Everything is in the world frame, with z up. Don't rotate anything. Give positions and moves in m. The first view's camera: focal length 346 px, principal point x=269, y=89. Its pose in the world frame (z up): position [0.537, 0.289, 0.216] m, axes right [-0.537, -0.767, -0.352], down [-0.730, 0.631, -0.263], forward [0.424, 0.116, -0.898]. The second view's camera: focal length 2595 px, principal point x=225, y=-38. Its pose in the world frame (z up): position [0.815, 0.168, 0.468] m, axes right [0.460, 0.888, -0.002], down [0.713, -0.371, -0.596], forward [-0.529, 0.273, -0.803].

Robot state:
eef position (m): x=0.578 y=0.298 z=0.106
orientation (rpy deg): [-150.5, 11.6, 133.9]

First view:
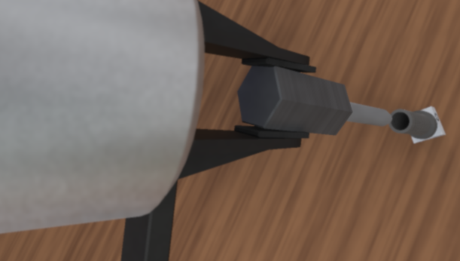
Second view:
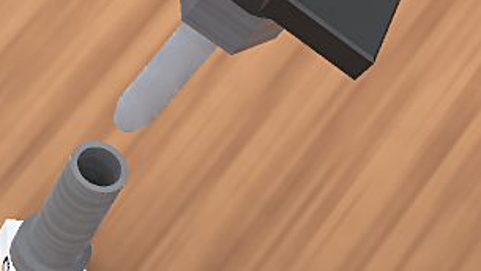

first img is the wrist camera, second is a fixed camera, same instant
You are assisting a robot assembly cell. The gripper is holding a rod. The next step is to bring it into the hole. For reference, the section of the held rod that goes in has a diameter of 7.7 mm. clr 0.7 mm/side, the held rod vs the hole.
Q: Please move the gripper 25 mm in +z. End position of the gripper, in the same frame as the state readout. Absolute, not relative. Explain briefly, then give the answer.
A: Now at x=0.578 y=0.298 z=0.106
Move by x=0.000 y=0.000 z=0.025
x: 0.578 + 0.000 = 0.578
y: 0.298 + 0.000 = 0.298
z: 0.106 + 0.025 = 0.131
Answer: x=0.578 y=0.298 z=0.131

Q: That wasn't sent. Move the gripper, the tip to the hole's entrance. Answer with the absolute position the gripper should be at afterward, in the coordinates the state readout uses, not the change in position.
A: x=0.576 y=0.293 z=0.091
